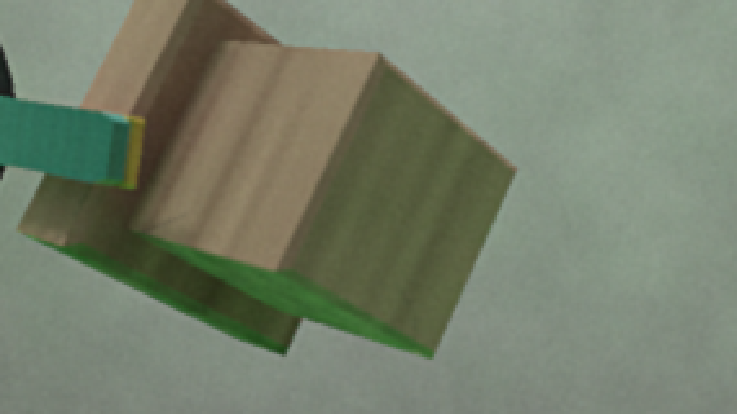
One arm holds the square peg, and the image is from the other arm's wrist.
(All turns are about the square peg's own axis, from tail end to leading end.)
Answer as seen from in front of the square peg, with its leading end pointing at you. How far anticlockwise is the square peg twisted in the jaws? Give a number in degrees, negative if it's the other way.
-20
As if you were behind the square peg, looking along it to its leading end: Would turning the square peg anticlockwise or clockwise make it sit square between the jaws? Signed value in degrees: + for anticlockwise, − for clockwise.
-20
